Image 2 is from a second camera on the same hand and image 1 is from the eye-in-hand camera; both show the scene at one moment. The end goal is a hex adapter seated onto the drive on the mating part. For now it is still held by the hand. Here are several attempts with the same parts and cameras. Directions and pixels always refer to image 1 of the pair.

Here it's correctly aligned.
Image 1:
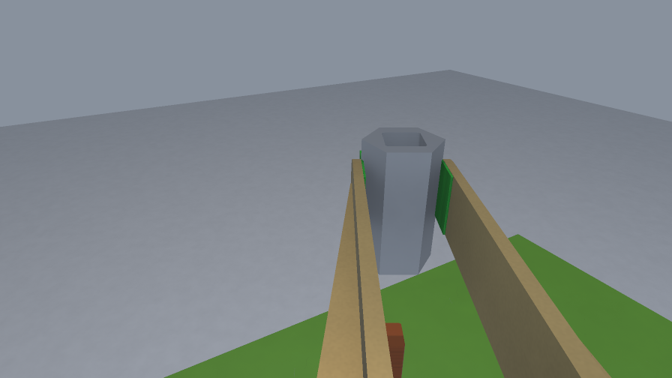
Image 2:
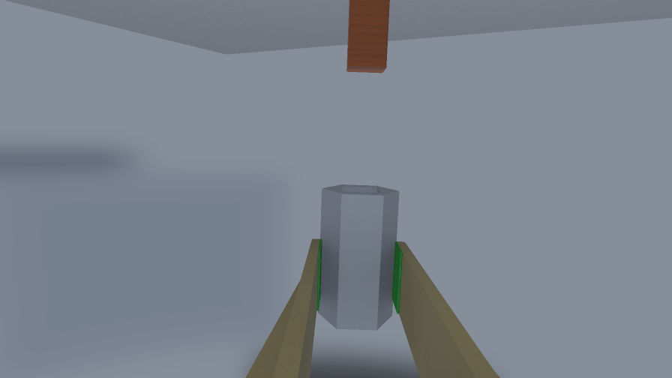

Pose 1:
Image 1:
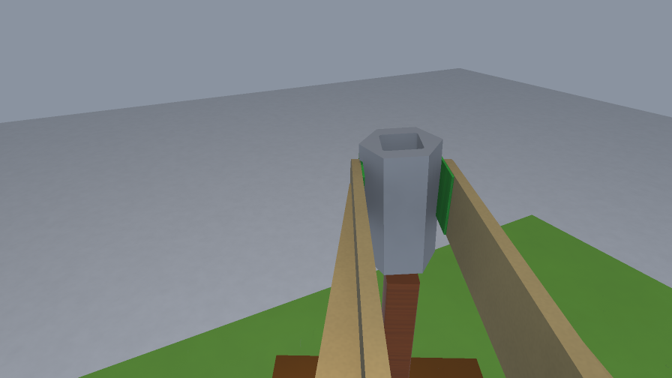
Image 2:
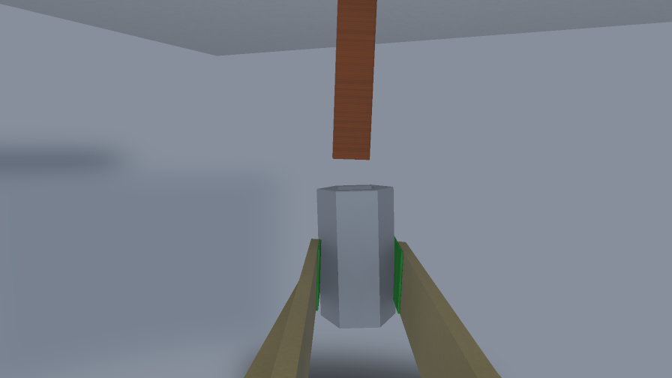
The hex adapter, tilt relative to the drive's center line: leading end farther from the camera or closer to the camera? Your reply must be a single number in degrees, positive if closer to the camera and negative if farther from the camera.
-4
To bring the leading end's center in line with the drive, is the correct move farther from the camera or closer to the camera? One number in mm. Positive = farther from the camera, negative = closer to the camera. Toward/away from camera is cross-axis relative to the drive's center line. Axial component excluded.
1.5
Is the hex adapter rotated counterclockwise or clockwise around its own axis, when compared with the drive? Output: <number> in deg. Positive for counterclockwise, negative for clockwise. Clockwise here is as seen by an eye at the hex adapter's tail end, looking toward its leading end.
1
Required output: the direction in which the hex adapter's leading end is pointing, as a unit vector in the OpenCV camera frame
[0.06, 0.87, 0.50]

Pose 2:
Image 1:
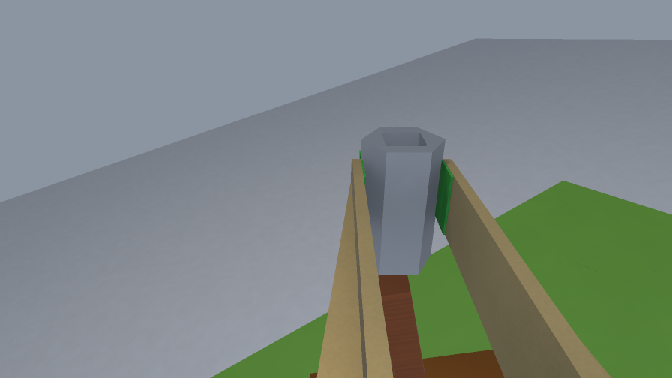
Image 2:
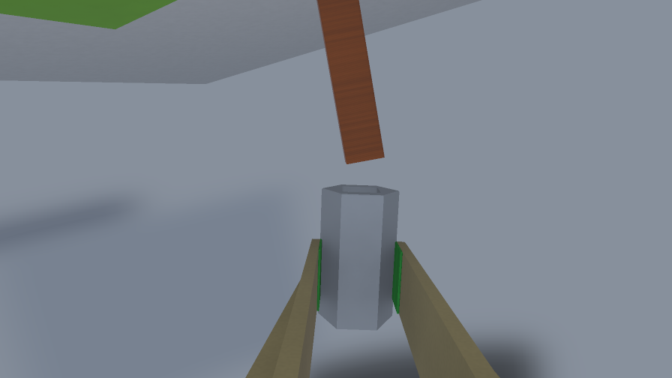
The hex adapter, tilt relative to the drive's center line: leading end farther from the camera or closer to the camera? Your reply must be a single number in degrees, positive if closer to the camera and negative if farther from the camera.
0
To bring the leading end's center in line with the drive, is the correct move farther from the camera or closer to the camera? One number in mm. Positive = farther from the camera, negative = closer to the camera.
-3.1
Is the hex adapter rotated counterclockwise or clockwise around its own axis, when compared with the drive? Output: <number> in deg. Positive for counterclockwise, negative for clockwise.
1
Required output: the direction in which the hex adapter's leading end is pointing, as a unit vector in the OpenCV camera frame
[0.00, 0.89, 0.45]

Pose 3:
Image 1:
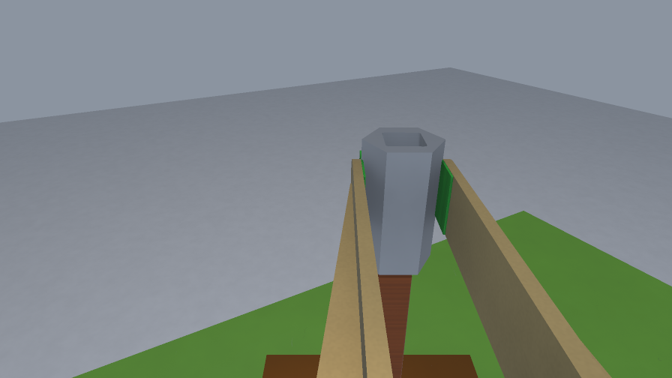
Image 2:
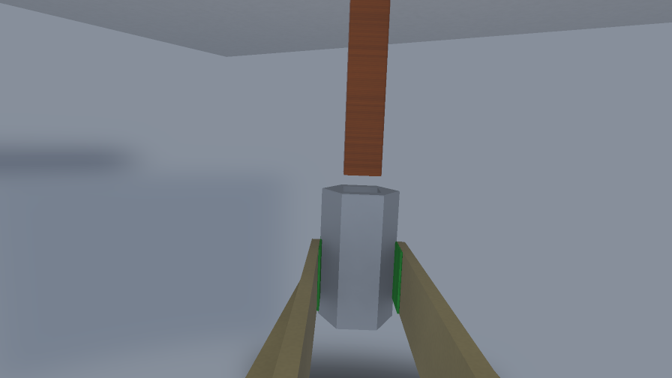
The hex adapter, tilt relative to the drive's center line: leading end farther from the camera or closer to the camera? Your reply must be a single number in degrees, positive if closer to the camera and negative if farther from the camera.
0
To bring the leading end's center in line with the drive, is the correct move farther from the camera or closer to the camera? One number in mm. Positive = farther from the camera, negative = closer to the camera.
-0.1
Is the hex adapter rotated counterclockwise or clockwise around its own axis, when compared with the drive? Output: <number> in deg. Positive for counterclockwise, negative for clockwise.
0
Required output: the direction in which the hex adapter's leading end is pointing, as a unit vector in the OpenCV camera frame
[0.00, 0.89, 0.45]

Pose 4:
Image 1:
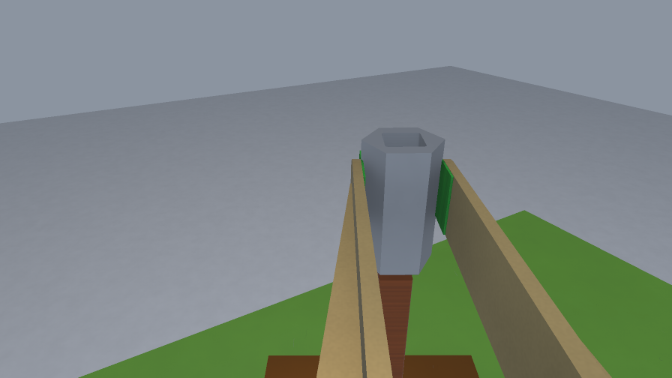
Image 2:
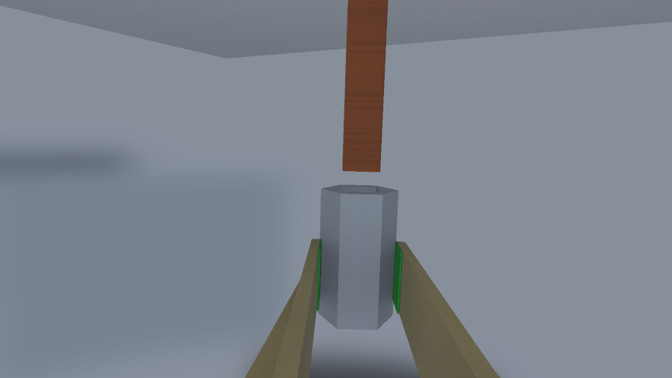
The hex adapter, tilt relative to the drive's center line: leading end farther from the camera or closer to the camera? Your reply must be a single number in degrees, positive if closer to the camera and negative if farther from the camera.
0
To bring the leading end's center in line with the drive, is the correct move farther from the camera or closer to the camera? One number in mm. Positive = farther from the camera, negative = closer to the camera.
-0.1
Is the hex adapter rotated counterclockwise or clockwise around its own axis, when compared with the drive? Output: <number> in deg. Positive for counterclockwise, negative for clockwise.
0
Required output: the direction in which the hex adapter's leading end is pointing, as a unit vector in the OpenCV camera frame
[0.01, 0.89, 0.46]
